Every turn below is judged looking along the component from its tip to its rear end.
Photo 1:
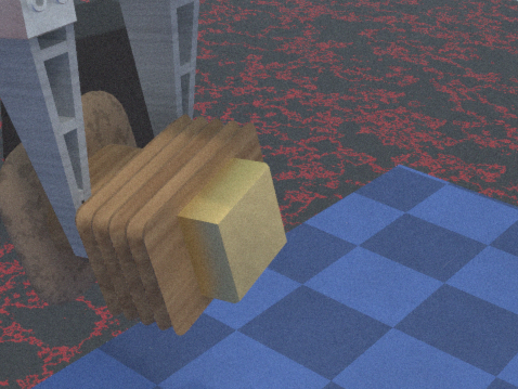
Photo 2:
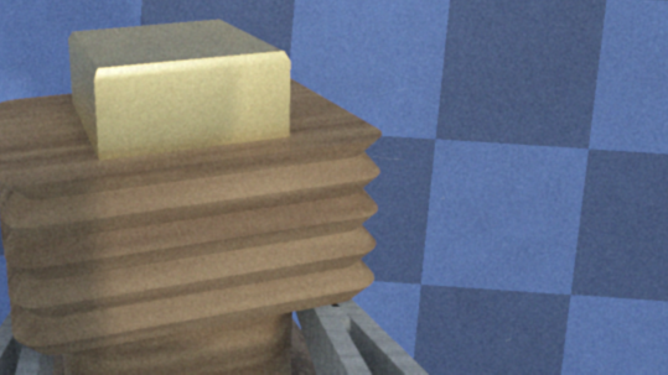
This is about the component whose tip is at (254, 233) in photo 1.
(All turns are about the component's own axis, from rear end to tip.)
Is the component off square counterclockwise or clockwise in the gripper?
Counterclockwise
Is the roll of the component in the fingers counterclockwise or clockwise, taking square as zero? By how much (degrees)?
12° counterclockwise
